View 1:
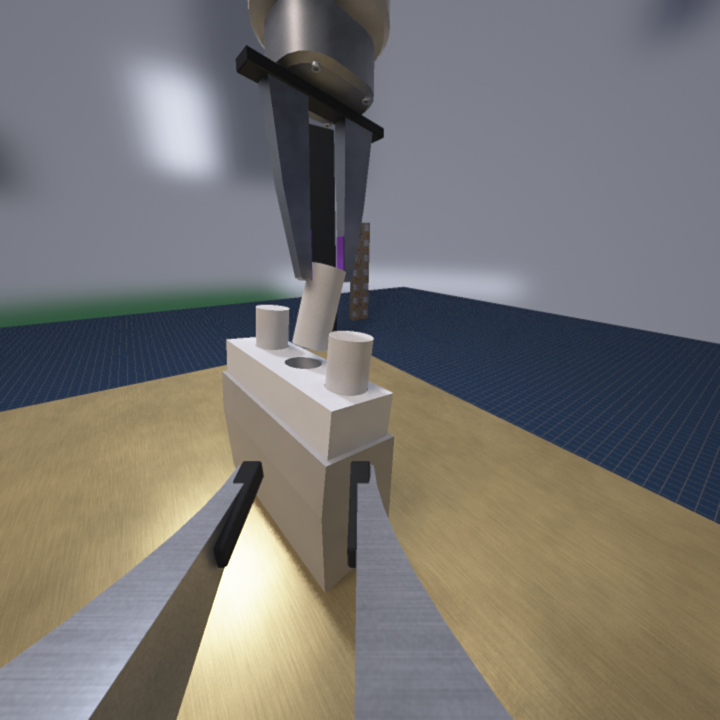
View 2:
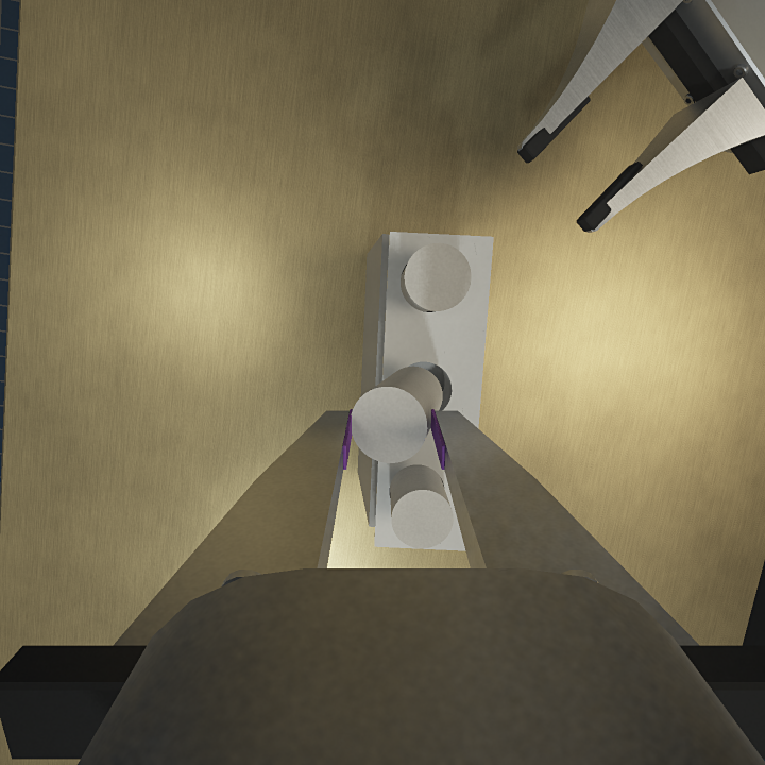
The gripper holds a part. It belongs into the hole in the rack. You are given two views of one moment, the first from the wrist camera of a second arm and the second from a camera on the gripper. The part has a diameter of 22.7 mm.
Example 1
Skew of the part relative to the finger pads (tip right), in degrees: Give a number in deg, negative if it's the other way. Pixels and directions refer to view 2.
+12

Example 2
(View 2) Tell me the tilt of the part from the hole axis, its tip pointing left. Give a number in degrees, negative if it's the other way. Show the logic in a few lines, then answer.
Tip at (413, 394)
50 mm back along its center line: (388, 425)
If it were straight, that would be at (424, 424)
The difference has a component of 36.1 px left
At about 3.47 px/mm, that's 36.1 / 3.47 = 10.4 mm
Its rear end leans asin(10.4 / 50) = 12° that way, so its tip points right
Final answer: -12
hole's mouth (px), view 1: (303, 362)
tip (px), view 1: (309, 347)
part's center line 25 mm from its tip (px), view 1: (318, 308)
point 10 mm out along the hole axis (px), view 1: (304, 347)
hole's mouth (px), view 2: (423, 390)
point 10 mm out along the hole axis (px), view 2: (425, 394)
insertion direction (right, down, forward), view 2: [0.00, -0.14, 0.99]
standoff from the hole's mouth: 9.7 mm
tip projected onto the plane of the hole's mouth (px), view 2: (412, 390)
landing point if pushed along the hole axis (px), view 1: (309, 361)

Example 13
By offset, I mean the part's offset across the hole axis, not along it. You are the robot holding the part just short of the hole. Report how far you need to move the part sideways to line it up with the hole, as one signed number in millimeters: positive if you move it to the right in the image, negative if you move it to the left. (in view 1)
-3.5 mm

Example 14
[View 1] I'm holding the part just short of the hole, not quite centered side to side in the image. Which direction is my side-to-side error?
Rightward.
